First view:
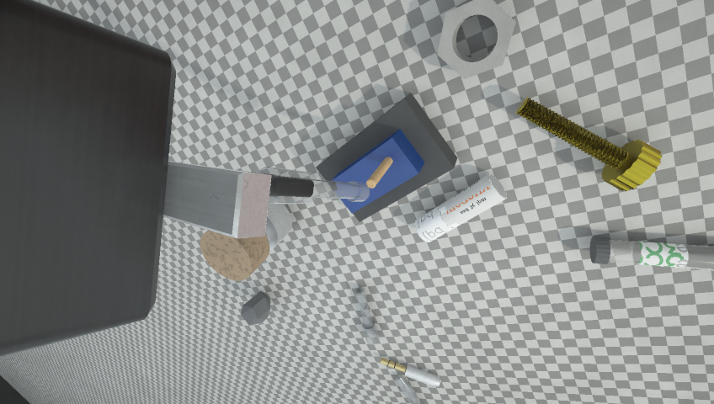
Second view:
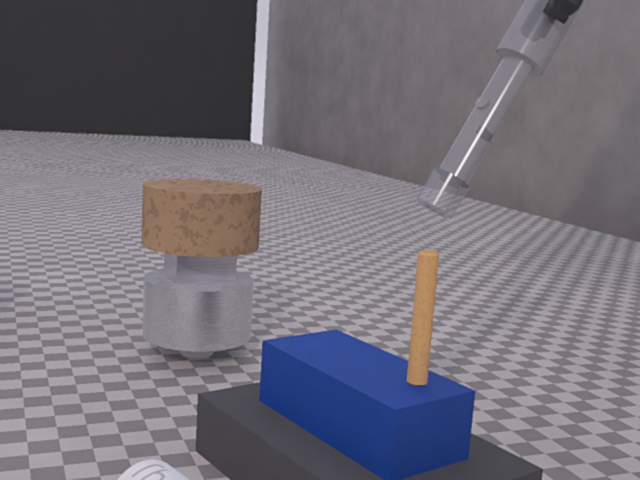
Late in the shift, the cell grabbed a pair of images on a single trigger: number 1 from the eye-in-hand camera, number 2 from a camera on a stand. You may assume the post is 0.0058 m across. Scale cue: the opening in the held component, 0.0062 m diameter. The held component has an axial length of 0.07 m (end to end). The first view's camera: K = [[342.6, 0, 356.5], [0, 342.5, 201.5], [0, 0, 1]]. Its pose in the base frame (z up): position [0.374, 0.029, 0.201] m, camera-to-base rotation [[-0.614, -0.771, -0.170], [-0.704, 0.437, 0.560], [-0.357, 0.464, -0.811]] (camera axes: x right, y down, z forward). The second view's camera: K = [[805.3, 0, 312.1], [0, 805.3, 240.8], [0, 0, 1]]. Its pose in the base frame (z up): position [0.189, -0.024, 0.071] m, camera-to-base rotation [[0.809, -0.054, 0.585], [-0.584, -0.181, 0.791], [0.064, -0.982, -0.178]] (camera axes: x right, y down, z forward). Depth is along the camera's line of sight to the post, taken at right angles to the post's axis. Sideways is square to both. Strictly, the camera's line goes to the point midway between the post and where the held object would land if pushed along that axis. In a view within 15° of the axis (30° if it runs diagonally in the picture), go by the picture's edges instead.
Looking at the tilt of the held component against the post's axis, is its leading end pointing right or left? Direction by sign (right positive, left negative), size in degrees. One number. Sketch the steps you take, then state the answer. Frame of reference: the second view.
Leading end at (433, 209)
50 mm back along its center line: (524, 52)
If it were straight, that would be at (451, 19)
The difference has a component of 79.3 px right
At about 3.82 px/mm, that's 79.3 / 3.82 = 20.8 mm
Its rear end leans asin(20.8 / 50) = 25° that way, so its leading end points left
Answer: -25

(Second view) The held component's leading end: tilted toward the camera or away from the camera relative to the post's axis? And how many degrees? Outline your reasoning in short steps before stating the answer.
If it were straight, the held component would be seen about 83° from end-on
It's seen about 99° from end-on
Its rear end leans 99 - 83 = 16° away from the camera, so its leading end points toward the camera
Answer: toward, 16°
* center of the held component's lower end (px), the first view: (361, 191)
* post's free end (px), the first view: (370, 184)
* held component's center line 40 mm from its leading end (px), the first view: (316, 188)
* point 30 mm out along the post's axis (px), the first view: (351, 208)
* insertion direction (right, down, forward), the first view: [0.36, -0.46, 0.81]
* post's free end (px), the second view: (428, 251)
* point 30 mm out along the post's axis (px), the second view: (438, 141)
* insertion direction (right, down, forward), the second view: [-0.06, 0.98, 0.18]
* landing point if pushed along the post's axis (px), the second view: (429, 251)
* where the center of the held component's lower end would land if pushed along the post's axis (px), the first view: (368, 183)
